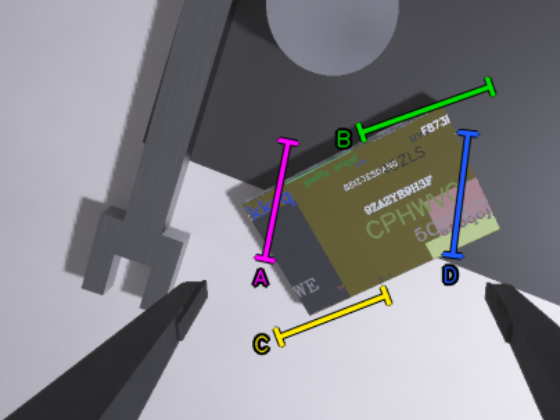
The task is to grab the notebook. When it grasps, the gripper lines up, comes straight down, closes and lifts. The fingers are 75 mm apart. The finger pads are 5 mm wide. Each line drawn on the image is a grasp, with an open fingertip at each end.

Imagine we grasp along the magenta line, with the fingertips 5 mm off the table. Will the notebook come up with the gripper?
No
